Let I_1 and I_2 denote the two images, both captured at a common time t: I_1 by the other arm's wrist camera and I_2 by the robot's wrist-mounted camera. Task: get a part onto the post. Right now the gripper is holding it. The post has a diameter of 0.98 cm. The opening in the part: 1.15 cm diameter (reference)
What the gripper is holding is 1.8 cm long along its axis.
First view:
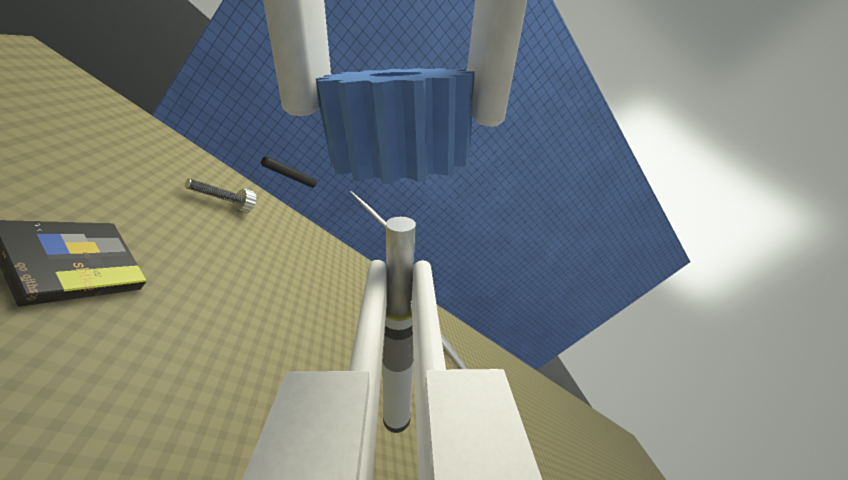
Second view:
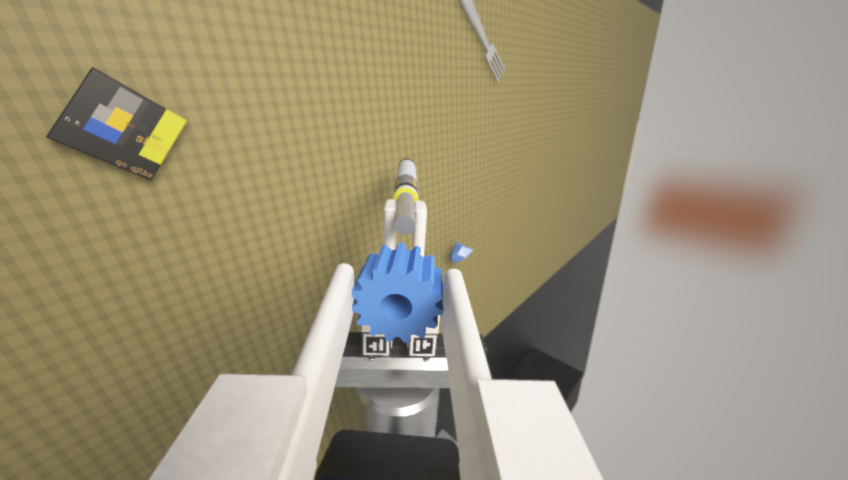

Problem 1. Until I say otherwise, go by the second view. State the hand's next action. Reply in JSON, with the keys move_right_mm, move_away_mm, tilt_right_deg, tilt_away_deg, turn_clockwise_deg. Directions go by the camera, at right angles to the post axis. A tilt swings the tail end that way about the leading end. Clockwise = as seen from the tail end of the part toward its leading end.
{"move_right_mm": 0.3, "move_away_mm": -13.0, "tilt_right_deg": 5, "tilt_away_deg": 0, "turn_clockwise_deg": 0}
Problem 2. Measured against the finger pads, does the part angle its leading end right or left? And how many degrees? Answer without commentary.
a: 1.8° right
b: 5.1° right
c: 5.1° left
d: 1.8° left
b
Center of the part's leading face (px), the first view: (401, 157)
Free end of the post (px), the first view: (400, 223)
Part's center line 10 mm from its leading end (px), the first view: (398, 114)
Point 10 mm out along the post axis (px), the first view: (401, 195)
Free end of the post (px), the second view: (404, 225)
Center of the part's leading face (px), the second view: (402, 279)
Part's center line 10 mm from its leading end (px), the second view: (399, 293)
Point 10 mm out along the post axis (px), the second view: (404, 234)
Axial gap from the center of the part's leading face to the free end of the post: 26.3 mm
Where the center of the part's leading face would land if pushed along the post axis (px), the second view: (403, 249)
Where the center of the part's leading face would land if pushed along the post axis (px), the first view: (399, 245)
